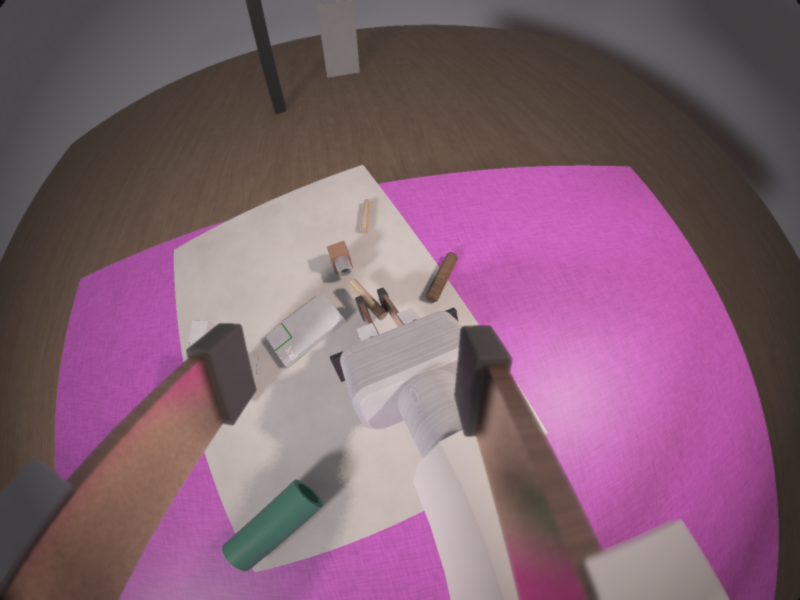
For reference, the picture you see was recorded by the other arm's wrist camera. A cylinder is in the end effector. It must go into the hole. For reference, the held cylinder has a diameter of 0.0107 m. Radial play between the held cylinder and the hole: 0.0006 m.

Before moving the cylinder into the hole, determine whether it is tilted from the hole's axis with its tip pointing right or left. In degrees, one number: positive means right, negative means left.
-17
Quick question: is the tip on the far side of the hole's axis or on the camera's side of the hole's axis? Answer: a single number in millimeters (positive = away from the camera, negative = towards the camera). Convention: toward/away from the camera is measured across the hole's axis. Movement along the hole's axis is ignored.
1.4
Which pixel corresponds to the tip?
[352, 282]
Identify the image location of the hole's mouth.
[345, 271]
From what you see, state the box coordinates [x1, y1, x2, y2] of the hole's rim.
[340, 268, 351, 275]
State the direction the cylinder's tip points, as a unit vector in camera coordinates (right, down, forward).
[-0.65, -0.66, 0.39]
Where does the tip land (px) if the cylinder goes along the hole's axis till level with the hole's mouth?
[348, 271]
